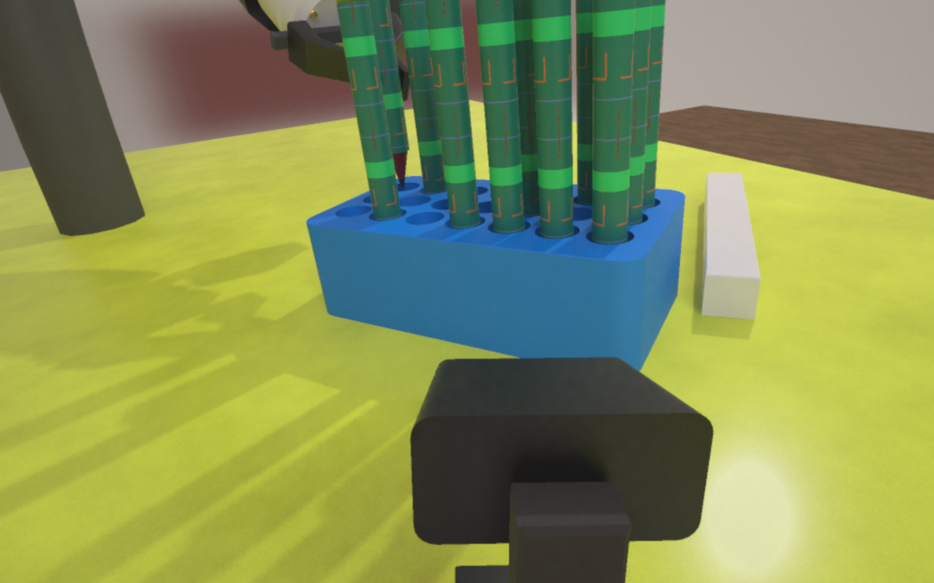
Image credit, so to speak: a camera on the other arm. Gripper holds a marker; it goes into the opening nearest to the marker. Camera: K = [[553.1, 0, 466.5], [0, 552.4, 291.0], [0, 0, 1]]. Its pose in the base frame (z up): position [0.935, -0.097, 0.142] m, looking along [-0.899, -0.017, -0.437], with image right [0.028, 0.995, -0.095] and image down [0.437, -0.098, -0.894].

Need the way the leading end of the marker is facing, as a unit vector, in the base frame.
[0.00, 0.00, -1.00]
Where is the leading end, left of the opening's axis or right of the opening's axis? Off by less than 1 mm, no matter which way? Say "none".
none
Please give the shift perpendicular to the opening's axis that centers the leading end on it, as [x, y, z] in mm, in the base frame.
[-1.5, 0.4, 0.0]
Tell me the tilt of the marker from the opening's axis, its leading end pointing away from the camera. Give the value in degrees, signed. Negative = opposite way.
0
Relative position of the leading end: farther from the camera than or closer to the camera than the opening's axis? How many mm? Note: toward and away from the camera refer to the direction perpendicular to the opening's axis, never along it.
Can't tell exactly from this view: probably between 6.0 mm closer and 4.0 mm farther. A closer look or another angle would help.
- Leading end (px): (402, 187)
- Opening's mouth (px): (403, 186)
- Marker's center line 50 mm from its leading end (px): (390, 102)
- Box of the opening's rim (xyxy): [387, 182, 420, 191]
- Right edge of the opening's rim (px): (420, 184)
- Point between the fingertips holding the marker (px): (391, 89)
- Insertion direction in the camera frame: [0.10, 0.89, 0.44]
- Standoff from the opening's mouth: 0.2 mm
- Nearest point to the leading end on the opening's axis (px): (403, 186)
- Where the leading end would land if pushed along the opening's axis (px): (403, 187)
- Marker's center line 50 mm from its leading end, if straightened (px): (390, 102)
